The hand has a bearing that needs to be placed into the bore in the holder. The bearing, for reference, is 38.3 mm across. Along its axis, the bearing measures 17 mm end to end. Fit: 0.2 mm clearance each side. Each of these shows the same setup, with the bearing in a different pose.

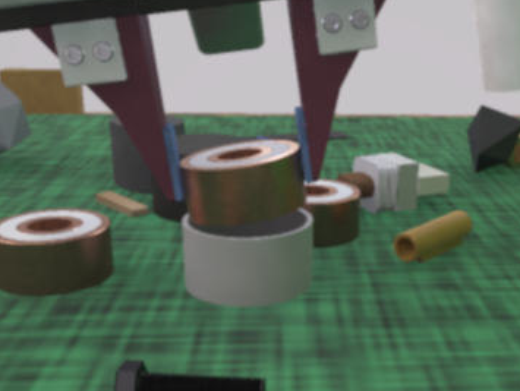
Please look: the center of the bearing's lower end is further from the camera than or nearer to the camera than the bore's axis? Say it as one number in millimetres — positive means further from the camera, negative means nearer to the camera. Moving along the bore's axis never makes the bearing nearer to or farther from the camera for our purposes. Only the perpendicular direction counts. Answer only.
0
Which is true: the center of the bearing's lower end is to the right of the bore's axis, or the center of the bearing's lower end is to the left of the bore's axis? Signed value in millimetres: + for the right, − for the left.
0
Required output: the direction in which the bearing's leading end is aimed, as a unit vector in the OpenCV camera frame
[0.12, 0.94, 0.32]

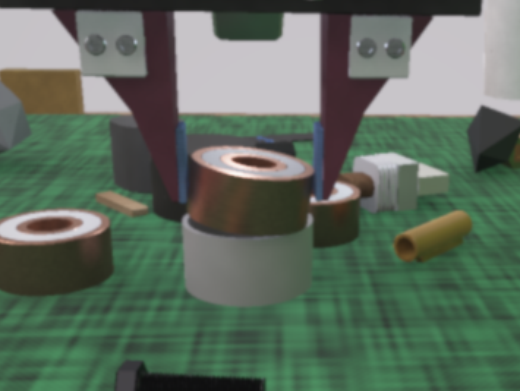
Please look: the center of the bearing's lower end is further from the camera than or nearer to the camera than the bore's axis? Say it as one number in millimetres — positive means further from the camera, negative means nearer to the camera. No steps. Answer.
-5
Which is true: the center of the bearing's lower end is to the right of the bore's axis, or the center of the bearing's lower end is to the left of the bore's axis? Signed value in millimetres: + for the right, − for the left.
0
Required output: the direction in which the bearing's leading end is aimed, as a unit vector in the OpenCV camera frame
[-0.15, 0.94, 0.32]

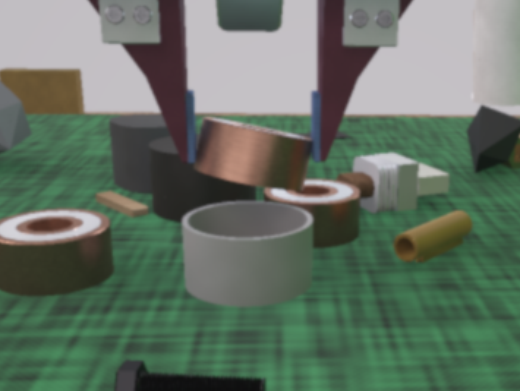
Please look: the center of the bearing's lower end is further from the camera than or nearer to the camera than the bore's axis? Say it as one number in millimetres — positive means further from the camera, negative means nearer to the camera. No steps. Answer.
19
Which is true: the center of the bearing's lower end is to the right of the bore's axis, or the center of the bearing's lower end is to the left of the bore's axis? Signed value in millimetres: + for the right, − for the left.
1
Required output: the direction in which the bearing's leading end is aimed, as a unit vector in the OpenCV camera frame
[-0.21, 0.97, 0.16]
